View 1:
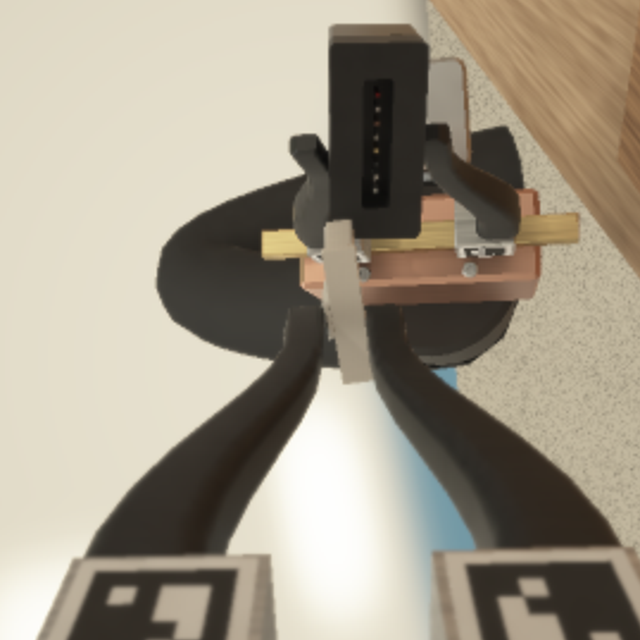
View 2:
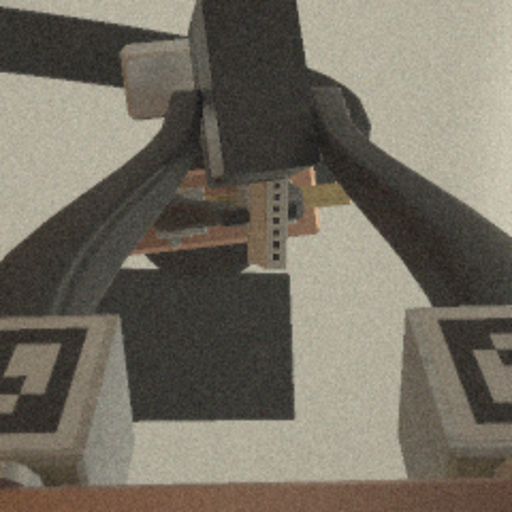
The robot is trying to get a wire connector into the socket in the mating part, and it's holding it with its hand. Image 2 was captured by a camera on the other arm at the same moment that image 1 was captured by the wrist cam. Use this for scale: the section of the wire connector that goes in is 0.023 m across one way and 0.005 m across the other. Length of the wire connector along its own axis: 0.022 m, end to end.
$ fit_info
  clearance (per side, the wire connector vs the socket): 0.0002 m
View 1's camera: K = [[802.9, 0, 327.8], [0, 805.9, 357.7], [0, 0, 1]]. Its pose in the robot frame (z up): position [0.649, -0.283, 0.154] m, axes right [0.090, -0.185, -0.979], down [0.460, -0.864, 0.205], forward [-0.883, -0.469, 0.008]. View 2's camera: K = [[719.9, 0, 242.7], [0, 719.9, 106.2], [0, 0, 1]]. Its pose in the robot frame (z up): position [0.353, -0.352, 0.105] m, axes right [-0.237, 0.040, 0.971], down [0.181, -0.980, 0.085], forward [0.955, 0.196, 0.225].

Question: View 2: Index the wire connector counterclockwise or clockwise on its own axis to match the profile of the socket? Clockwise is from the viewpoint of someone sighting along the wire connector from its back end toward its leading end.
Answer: Clockwise
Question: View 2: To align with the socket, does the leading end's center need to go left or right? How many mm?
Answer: Left, 8.9 mm
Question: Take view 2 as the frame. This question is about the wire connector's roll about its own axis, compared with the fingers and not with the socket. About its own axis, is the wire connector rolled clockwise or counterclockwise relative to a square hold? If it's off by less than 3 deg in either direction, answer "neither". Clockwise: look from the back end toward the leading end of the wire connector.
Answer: Counterclockwise
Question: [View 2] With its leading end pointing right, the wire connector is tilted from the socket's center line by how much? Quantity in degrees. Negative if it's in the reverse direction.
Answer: -0.3
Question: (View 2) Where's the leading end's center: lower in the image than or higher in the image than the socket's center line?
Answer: Lower
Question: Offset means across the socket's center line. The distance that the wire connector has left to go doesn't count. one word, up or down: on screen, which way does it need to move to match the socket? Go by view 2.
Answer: up
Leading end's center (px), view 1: (346, 277)
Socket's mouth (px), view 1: (377, 146)
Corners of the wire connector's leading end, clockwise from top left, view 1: (325, 222), (351, 218), (367, 329), (342, 333)
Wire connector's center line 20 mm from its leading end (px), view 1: (348, 315)
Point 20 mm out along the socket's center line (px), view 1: (384, 176)
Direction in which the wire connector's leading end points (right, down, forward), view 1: [0.01, -0.41, 0.91]
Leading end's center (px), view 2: (276, 215)
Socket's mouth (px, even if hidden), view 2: (236, 102)
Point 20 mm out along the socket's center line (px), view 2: (225, 118)
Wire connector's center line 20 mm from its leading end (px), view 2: (260, 212)
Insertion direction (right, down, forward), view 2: [0.15, -0.19, -0.97]
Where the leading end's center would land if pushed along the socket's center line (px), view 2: (278, 214)
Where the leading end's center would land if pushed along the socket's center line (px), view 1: (346, 274)
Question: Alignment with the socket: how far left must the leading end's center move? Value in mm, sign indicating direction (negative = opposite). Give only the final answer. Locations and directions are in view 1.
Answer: -8.9
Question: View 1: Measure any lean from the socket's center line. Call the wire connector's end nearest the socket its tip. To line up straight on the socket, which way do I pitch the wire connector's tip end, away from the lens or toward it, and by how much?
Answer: Toward the lens, 4.0°
